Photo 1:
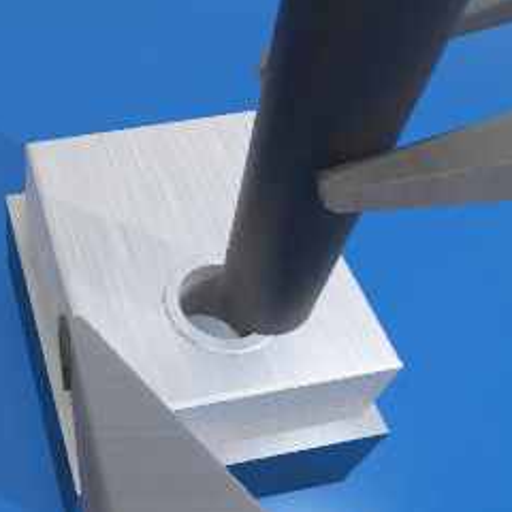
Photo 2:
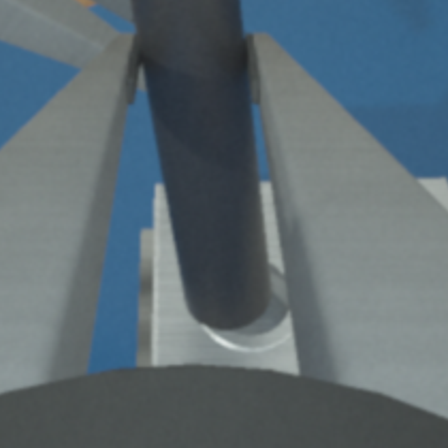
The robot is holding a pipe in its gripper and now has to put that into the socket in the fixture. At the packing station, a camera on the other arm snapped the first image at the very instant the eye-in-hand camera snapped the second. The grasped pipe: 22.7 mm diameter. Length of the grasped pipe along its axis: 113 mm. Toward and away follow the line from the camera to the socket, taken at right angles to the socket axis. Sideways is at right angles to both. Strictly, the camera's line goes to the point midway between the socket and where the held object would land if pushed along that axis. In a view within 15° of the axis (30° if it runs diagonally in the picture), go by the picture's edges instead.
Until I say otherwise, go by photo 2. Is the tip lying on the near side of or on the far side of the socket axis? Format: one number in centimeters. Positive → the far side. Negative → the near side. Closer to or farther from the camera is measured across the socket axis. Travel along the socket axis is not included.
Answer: -0.72
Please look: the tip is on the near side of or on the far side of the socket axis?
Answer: near side
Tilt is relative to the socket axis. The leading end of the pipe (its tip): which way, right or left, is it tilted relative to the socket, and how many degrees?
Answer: Right, 8°
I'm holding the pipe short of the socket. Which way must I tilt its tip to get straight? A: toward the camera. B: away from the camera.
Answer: B
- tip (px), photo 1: (266, 292)
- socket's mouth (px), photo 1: (222, 300)
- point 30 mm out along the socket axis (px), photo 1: (249, 231)
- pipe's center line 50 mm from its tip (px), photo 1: (304, 185)
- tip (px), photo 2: (227, 291)
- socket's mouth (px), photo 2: (248, 293)
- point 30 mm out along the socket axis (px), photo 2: (253, 223)
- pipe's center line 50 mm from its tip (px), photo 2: (204, 133)
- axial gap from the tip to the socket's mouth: 1.17 cm
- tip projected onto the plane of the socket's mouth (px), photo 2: (226, 316)
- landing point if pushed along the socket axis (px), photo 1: (255, 317)
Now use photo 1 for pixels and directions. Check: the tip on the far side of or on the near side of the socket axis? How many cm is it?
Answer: near side, 0.08 cm
